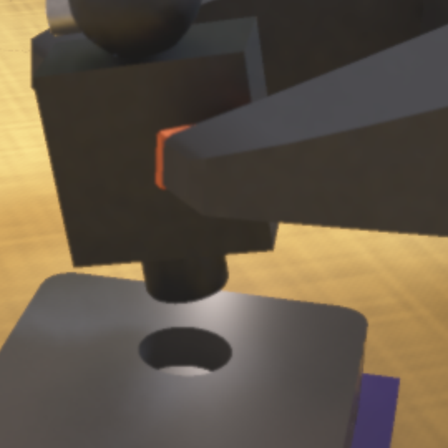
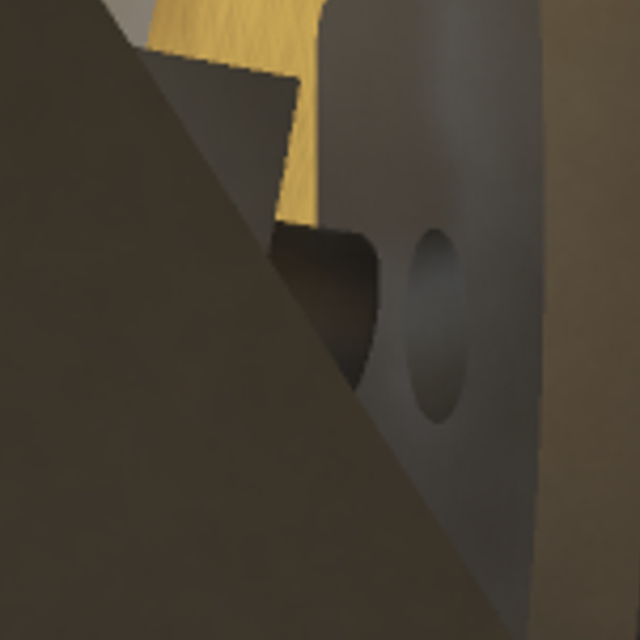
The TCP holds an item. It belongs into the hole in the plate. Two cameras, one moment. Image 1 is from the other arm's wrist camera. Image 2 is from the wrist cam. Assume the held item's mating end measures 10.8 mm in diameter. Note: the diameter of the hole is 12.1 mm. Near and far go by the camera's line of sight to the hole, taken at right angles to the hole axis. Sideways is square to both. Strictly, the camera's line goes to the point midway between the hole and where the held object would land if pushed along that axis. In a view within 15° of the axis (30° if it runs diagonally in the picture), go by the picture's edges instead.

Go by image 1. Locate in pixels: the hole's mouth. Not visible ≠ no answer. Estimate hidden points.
[185, 350]
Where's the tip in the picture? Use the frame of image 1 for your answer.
[187, 284]
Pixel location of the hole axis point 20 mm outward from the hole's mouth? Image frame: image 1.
[190, 208]
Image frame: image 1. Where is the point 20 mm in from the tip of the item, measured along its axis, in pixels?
[161, 140]
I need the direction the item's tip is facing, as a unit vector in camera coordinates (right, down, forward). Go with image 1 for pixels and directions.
[0.19, 0.87, 0.45]
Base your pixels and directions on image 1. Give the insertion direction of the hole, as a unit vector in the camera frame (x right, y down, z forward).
[0.00, 0.86, 0.51]
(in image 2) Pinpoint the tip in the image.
[347, 327]
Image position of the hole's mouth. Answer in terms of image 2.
[434, 326]
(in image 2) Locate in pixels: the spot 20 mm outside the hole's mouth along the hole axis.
[101, 339]
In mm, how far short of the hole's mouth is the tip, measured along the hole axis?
6.8 mm
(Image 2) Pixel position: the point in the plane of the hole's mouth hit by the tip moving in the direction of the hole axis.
[462, 319]
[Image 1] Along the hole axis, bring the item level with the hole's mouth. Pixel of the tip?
[186, 330]
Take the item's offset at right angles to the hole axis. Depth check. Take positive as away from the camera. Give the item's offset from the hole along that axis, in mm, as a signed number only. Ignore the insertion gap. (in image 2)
-5.0
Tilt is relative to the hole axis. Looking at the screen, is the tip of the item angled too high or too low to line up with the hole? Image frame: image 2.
Too low
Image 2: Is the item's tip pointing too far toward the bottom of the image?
Yes
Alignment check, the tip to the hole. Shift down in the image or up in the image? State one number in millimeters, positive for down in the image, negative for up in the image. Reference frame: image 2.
0.3
